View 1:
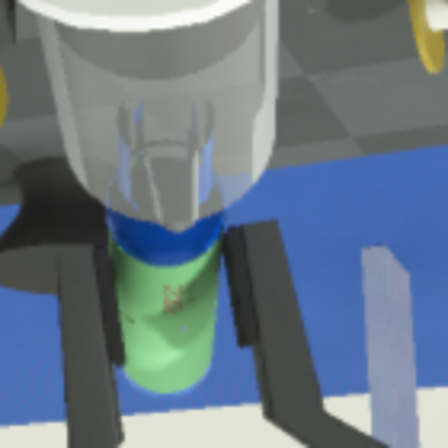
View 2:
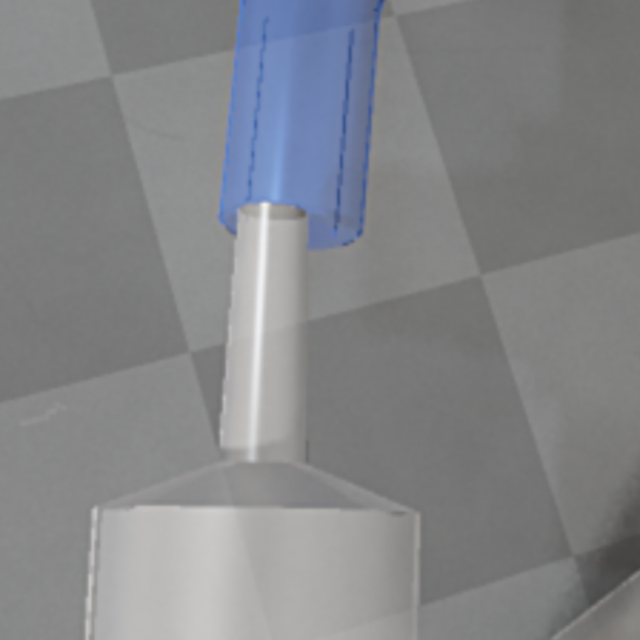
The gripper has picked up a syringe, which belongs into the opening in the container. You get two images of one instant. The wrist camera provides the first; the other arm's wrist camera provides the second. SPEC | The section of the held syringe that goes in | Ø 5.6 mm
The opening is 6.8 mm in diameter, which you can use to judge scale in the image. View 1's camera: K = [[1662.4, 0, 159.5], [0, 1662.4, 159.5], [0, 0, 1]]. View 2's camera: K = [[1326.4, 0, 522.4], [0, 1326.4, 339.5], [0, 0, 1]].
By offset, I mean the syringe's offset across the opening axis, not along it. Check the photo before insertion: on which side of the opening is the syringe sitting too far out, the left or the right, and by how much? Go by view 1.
The right, 1 mm
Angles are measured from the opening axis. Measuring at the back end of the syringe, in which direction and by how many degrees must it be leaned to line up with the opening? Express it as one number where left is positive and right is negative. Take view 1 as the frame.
-2.7°
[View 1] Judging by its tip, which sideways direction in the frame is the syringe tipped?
Right
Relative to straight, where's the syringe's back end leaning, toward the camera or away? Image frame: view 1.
It's leaning away from the camera.
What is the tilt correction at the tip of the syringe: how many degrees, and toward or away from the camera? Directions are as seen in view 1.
3.8° away from the camera
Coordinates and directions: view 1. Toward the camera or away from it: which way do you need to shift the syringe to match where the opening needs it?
Away
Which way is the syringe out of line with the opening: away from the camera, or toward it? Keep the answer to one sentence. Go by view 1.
It is out of line toward the camera.
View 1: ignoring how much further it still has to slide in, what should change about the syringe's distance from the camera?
make it farther
